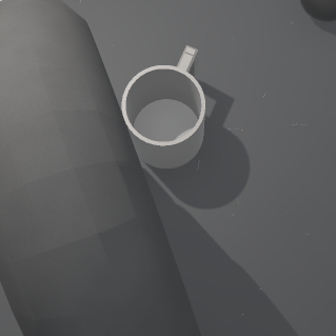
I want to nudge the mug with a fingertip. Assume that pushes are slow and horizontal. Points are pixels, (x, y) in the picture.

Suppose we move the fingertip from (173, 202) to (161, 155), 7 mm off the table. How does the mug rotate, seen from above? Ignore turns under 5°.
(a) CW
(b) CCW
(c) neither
a
